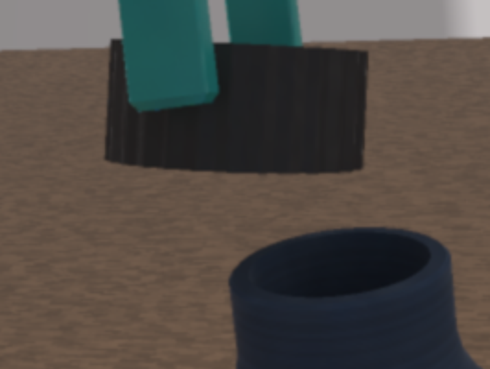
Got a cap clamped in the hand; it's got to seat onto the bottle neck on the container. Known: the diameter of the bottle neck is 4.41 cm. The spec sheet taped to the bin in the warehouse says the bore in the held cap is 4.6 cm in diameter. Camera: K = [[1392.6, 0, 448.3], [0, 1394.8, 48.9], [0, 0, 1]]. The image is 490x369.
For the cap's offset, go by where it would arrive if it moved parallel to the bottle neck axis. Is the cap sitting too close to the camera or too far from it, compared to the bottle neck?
Too far
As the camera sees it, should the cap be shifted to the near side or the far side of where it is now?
the near side
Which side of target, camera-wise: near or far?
Far.
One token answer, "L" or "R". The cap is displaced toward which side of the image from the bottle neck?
L
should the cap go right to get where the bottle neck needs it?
yes
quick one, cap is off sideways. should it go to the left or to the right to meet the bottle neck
to the right
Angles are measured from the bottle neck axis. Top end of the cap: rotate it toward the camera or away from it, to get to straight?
Toward
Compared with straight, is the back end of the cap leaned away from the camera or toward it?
Away from the camera
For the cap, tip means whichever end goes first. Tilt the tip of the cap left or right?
Right
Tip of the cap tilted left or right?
Left
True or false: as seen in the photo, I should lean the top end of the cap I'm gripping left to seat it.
True
